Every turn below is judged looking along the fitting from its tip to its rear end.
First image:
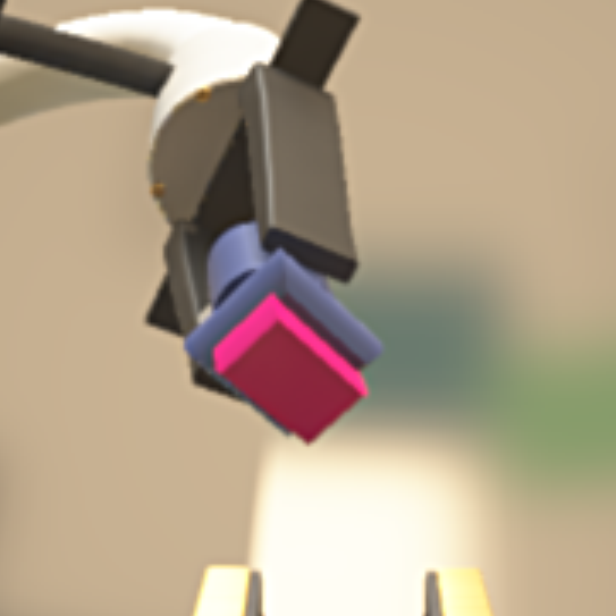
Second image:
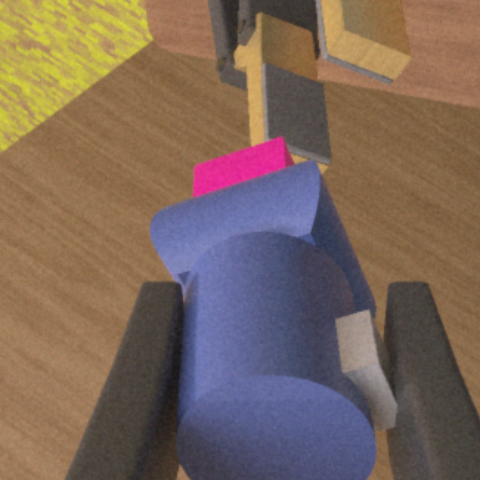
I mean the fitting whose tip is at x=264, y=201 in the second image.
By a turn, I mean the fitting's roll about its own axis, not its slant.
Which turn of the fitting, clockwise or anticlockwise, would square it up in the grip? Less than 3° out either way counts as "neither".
anticlockwise
